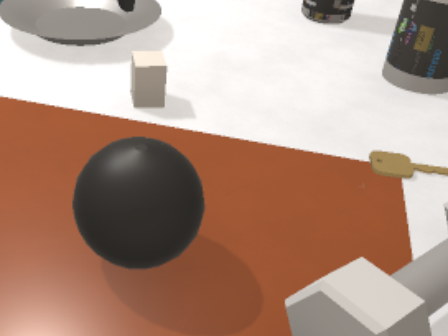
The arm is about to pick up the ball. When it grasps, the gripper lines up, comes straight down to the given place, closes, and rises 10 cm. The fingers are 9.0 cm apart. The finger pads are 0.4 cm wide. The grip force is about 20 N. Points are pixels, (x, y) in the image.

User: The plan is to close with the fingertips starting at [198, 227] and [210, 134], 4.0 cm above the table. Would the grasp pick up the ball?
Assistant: No.
